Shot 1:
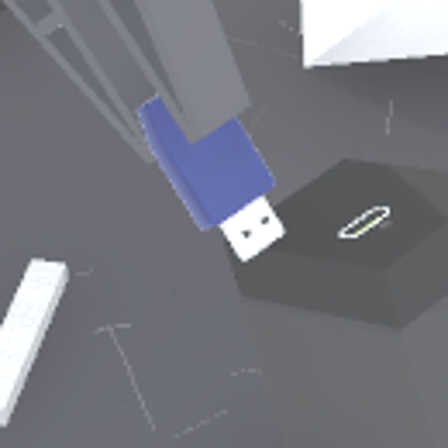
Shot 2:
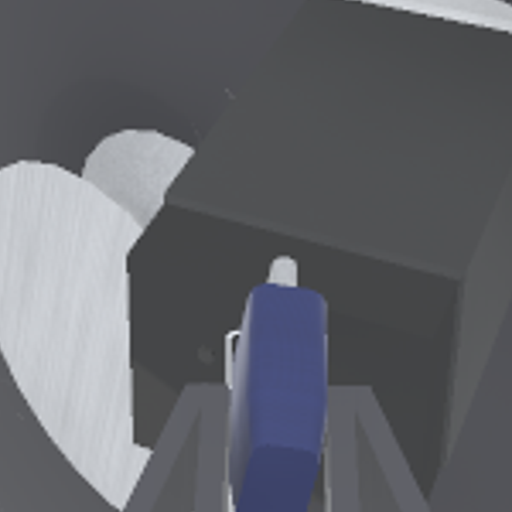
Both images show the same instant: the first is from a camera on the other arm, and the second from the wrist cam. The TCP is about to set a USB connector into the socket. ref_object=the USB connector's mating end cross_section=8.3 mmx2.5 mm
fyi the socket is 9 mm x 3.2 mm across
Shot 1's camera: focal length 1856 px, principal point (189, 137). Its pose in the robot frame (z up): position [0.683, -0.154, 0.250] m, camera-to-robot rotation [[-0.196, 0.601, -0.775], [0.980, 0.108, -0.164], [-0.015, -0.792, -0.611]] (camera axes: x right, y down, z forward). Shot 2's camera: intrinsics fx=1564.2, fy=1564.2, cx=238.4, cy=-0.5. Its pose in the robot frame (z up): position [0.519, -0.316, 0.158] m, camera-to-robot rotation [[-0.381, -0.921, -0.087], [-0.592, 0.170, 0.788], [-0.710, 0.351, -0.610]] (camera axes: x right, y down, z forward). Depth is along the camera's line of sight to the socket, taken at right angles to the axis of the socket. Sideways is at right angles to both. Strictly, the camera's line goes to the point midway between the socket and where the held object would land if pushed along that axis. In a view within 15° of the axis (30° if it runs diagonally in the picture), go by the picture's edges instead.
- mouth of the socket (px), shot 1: (364, 223)
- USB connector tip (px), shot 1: (264, 246)
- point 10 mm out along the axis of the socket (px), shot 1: (347, 164)
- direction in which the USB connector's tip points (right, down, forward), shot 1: [0.53, 0.85, 0.07]
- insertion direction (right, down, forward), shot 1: [0.29, 0.89, 0.34]
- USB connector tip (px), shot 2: (278, 287)
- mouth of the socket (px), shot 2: (243, 364)
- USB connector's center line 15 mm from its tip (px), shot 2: (277, 389)
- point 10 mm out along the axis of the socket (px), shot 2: (207, 426)
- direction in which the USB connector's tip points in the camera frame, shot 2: [0.03, -0.48, 0.88]
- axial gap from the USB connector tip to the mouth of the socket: 3.7 mm
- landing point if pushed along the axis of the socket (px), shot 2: (291, 266)
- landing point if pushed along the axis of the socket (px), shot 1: (271, 268)

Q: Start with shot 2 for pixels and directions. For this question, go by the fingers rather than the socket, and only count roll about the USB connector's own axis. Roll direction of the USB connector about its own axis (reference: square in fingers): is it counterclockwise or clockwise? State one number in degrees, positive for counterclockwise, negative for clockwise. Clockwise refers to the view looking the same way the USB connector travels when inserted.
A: -11

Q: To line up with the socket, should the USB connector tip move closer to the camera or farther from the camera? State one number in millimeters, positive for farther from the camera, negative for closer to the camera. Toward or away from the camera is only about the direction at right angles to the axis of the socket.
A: +16.6

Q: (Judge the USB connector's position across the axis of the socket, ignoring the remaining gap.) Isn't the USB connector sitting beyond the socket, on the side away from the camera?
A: No

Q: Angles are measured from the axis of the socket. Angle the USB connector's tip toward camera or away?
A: toward

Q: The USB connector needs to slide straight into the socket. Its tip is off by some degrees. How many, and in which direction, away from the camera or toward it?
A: 10 degrees, away from the camera.

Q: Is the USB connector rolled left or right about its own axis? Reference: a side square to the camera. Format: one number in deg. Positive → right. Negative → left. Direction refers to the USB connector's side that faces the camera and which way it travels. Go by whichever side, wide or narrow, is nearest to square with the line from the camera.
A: +11

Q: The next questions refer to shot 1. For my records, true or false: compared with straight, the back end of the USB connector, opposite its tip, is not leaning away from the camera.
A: False

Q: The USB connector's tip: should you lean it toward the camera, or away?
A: away
